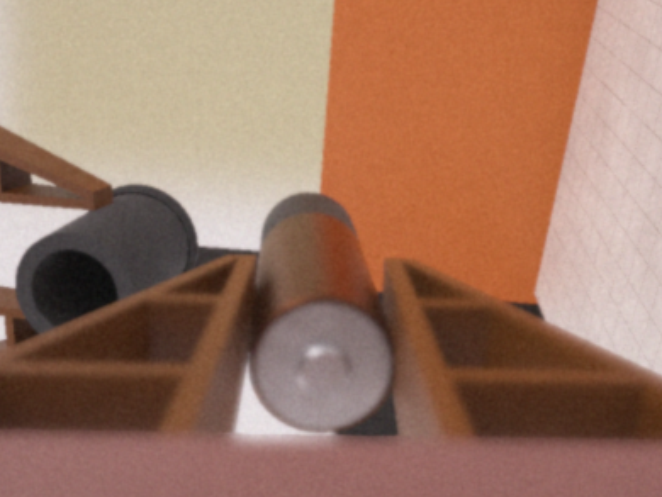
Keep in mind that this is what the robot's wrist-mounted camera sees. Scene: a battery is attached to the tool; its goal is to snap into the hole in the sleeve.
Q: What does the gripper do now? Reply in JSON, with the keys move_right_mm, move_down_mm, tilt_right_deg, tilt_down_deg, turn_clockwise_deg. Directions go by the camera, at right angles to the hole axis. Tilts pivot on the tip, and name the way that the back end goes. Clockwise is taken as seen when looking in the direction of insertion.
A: {"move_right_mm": -38.8, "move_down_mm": 10.9, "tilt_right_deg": -11, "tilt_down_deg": 1, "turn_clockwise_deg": 0}
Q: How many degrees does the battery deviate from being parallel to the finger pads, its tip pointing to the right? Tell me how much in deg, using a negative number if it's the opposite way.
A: -3
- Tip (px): [308, 238]
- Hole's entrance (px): [74, 292]
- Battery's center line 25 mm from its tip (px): [314, 288]
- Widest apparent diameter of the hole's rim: 92 px
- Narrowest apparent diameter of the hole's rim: 79 px
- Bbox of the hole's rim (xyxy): [31, 249, 117, 334]
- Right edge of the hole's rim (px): [117, 294]
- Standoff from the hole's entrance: 0.0013 m
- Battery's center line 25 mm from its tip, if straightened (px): [276, 289]
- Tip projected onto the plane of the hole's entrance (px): [309, 235]
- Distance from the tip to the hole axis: 0.0404 m
